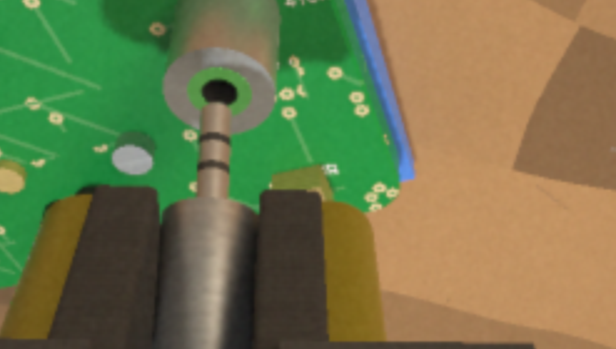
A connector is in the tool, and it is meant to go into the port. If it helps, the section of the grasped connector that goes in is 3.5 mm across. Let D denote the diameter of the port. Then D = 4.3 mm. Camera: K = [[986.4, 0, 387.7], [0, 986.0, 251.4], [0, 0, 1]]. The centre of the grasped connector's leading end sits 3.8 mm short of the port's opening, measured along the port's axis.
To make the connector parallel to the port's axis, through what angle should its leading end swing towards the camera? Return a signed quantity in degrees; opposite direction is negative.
-17

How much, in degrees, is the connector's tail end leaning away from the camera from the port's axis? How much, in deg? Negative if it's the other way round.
17

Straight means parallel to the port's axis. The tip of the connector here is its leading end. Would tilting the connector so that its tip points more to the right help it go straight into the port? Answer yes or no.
yes

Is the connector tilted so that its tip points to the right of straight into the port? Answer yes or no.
no

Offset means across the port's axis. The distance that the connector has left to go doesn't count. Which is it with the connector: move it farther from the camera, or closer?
Move it farther from the camera, 0.9 mm.
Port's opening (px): [219, 92]
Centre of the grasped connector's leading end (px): [216, 108]
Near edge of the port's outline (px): [221, 78]
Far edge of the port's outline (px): [218, 106]
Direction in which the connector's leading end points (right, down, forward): [-0.03, -0.91, 0.41]
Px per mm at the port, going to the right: 8.8
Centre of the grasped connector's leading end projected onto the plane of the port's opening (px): [218, 86]
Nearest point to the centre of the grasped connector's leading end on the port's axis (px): [217, 114]
